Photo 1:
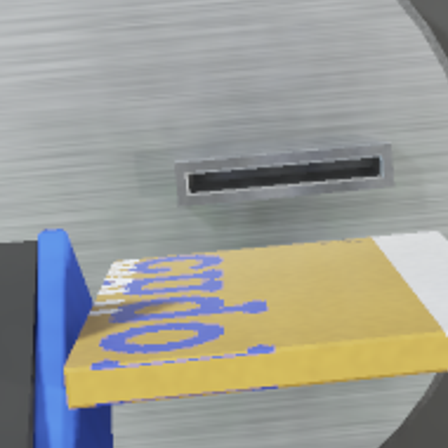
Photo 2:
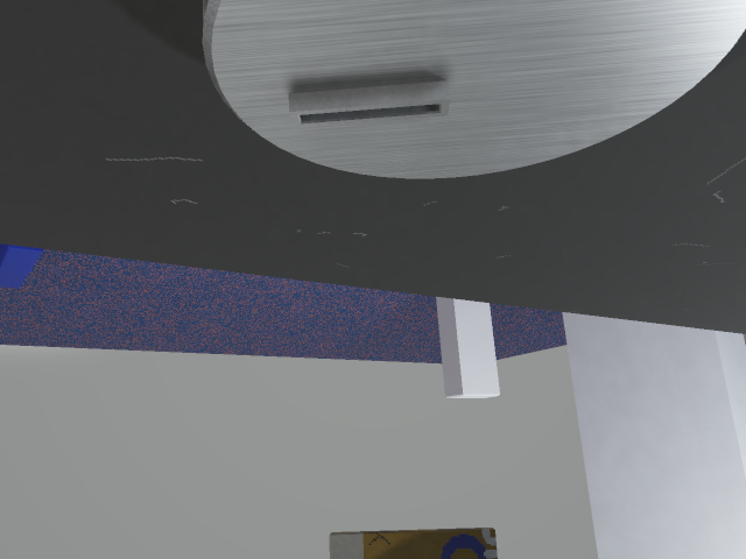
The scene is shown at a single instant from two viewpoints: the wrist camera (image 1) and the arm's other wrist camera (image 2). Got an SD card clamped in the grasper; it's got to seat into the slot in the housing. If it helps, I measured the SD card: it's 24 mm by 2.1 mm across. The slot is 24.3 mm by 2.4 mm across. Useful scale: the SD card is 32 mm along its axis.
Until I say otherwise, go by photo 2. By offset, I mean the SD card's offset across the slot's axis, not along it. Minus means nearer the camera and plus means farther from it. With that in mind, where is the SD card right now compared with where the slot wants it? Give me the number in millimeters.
+0.7 mm

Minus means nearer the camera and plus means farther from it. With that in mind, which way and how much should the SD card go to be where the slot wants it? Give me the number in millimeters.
-0.7 mm

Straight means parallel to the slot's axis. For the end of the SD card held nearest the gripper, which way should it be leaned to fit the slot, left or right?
right

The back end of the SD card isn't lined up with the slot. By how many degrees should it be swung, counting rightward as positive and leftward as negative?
+2°

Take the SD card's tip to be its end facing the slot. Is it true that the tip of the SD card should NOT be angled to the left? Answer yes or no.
no

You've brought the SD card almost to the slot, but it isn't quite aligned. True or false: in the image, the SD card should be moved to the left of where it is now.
True

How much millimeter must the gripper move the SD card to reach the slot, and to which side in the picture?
1.8 mm to the left
